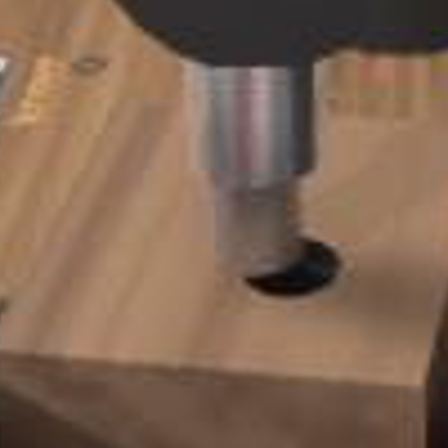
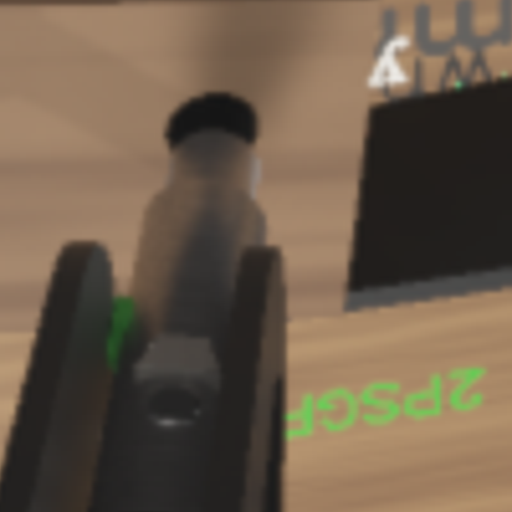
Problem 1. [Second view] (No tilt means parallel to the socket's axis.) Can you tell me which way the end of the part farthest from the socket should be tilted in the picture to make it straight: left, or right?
Right

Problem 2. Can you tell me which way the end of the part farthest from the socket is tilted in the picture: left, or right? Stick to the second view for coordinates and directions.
Left

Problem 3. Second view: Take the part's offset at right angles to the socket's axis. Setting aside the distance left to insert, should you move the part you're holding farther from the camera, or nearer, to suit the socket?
Nearer

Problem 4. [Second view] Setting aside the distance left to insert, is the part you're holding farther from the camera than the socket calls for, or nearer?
Farther

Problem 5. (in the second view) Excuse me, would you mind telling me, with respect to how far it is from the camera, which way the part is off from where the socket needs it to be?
Too far from the camera
